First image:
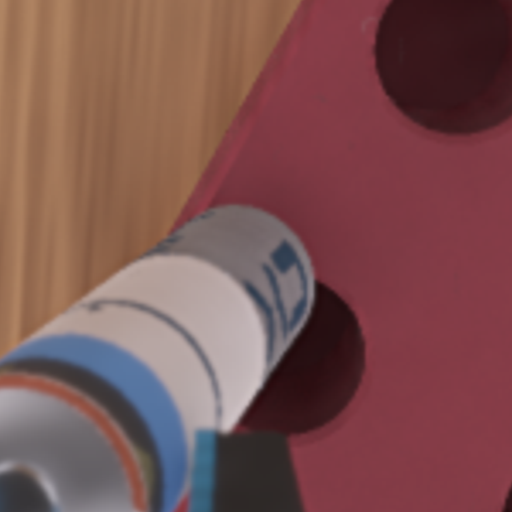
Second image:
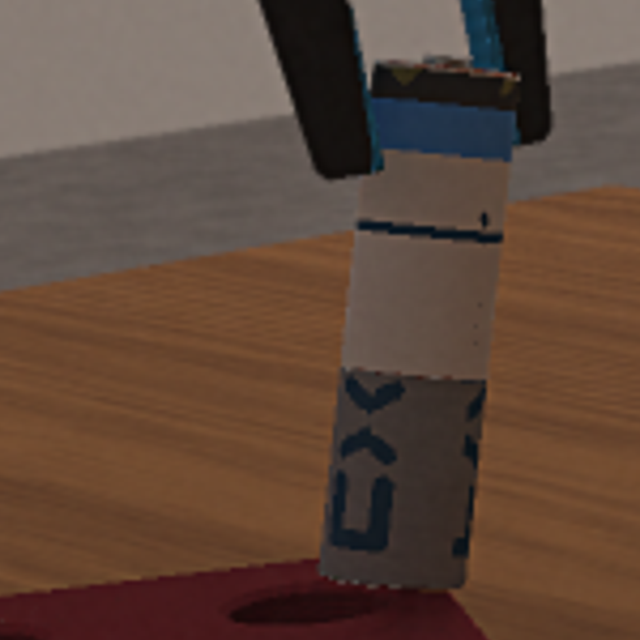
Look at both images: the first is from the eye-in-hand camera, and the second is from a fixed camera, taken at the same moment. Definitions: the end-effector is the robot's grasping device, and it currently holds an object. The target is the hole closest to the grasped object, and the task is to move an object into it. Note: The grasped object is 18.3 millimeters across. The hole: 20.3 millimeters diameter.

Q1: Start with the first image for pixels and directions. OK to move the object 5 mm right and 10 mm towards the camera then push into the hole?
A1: No. That move goes the wrong way. Tilt the object's tail end 13° right, pivoting on its tip. Shift the object 5 mm right and 10 mm away from the camera. Then guide it straight in.
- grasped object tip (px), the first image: (238, 281)
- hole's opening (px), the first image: (282, 358)
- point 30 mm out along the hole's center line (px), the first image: (286, 449)
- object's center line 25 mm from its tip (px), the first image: (178, 341)
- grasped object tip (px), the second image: (391, 581)
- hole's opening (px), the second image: (309, 602)
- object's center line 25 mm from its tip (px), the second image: (412, 383)
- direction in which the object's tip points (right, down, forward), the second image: [-0.10, 0.99, -0.03]
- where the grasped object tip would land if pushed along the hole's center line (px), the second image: (393, 604)
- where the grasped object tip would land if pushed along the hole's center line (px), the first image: (238, 275)
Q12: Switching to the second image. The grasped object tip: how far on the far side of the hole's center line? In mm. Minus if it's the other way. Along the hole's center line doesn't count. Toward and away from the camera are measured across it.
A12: -5
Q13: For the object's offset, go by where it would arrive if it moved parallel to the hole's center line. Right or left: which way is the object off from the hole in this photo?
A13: It's off to the right.
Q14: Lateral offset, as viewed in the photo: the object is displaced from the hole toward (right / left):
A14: Right
